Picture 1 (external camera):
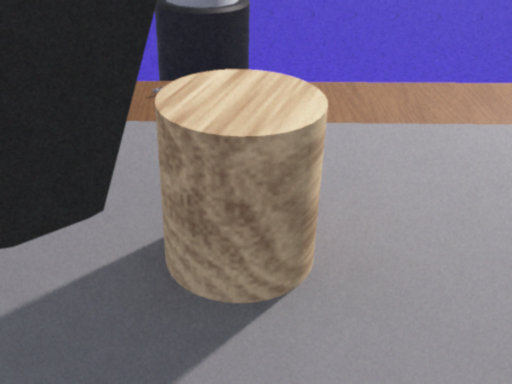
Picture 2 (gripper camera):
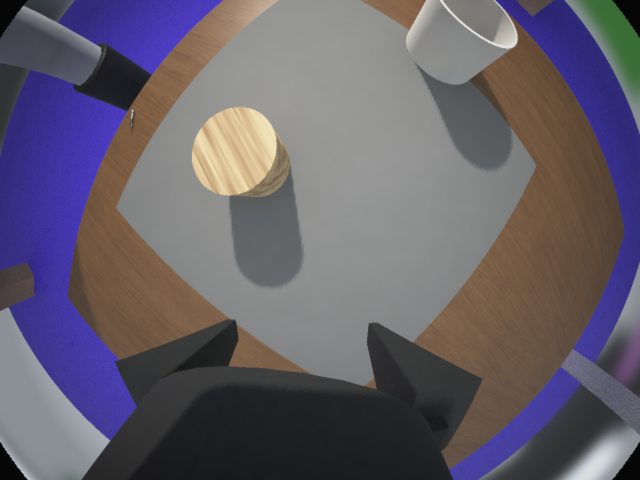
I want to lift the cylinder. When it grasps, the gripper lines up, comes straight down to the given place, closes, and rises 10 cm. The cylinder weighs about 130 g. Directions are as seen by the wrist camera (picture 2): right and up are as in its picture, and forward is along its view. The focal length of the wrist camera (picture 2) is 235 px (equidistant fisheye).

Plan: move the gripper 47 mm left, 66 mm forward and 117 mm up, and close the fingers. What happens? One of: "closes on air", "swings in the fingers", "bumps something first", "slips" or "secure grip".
secure grip

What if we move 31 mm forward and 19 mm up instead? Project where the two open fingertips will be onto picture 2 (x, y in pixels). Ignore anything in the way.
[250, 287] and [359, 289]

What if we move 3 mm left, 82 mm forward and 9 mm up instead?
[263, 287] and [346, 288]

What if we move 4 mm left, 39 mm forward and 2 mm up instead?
[248, 307] and [351, 310]

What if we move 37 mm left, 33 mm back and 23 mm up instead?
[144, 298] and [293, 313]

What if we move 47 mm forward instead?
[257, 308] and [355, 309]

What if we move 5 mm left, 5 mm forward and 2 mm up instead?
[232, 322] and [358, 326]

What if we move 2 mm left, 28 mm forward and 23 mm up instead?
[245, 283] and [357, 284]

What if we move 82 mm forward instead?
[267, 296] and [349, 298]
